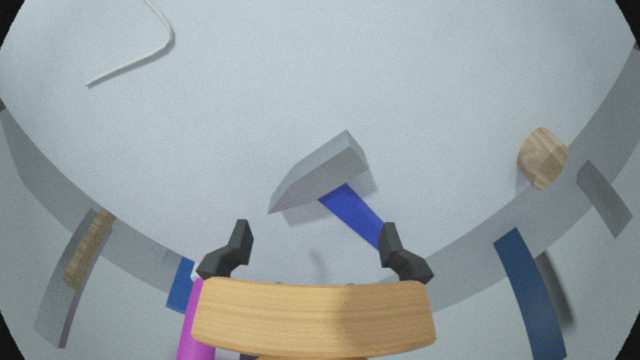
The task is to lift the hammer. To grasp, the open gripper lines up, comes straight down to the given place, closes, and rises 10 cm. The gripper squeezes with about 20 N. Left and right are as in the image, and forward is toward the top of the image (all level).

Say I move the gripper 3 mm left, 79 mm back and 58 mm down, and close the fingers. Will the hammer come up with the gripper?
No.

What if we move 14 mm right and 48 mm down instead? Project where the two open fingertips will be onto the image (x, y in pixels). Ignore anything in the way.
(279, 184) and (384, 186)

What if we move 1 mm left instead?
(250, 229) and (378, 232)

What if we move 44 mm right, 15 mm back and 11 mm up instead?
(314, 256) and (431, 251)

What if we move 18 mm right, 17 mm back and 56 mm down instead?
(287, 192) and (383, 194)

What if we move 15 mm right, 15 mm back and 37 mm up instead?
(269, 287) and (405, 285)

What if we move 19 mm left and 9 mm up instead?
(223, 237) and (355, 243)

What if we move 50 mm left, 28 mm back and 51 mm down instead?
(221, 202) and (311, 206)

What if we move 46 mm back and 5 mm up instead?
(263, 266) and (368, 268)
